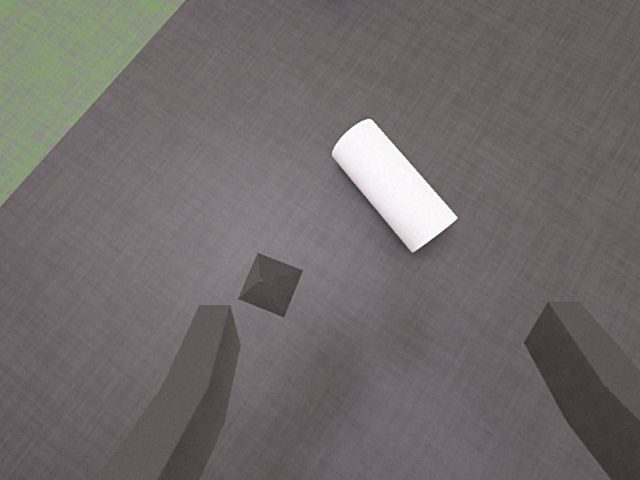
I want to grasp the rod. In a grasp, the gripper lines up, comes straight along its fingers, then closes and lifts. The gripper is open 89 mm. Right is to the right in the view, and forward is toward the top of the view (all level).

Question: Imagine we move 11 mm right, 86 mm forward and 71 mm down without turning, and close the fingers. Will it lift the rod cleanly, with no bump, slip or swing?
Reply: No.
